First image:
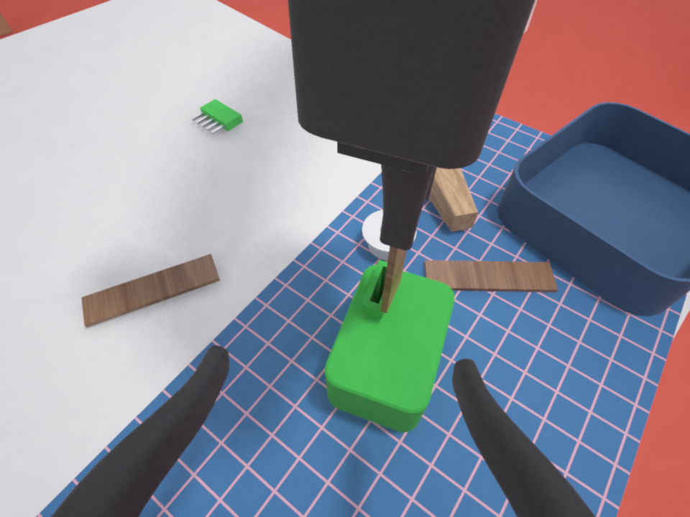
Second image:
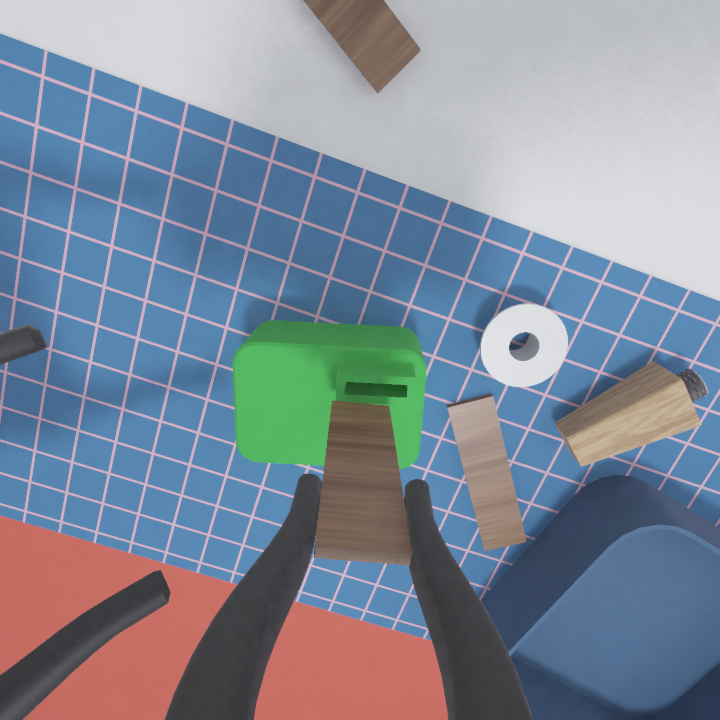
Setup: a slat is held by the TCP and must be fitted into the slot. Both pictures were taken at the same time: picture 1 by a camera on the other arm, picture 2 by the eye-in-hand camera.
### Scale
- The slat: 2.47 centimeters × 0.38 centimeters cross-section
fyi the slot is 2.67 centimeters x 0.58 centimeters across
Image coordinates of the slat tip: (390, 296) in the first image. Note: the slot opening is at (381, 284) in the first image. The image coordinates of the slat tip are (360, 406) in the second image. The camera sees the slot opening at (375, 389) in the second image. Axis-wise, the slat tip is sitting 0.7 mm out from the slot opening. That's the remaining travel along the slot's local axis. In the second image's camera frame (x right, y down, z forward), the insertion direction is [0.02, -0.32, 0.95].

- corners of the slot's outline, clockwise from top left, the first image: (382, 265), (391, 268), (378, 303), (369, 300)
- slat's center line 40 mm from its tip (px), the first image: (398, 253)
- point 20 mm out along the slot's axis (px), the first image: (383, 265)
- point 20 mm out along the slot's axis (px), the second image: (375, 408)
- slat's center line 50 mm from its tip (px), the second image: (361, 465)
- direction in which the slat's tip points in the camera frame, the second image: [-0.02, -0.32, 0.95]
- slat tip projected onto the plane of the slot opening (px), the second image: (360, 406)
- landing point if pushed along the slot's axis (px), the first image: (390, 296)
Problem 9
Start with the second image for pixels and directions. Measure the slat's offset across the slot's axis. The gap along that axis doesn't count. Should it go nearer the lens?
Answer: Yes
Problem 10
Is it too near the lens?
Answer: No
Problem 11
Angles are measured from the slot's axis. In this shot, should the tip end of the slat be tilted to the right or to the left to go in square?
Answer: It should be tilted to the right.
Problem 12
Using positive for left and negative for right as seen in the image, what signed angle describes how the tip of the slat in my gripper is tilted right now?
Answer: 2°
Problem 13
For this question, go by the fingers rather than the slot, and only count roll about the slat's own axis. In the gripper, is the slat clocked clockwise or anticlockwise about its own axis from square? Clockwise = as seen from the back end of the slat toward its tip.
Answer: clockwise
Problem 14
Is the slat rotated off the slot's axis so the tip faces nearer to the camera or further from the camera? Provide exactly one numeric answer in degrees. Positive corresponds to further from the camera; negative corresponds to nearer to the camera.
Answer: 0
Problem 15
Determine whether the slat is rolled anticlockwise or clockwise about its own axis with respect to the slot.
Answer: clockwise
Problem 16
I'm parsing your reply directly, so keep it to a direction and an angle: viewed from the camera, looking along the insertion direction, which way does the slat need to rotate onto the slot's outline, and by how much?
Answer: counterclockwise 4°
